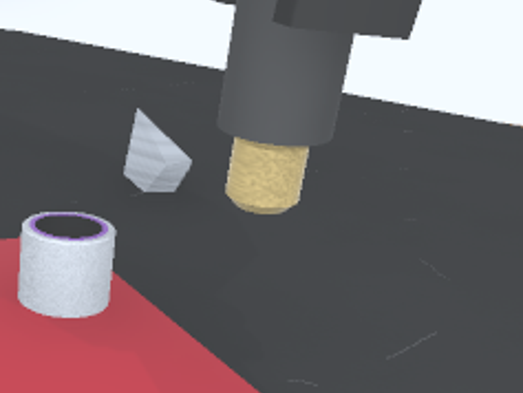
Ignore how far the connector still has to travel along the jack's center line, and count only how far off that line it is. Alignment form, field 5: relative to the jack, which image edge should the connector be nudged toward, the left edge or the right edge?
Left edge

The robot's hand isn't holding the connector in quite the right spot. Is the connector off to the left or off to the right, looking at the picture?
It's off to the right.
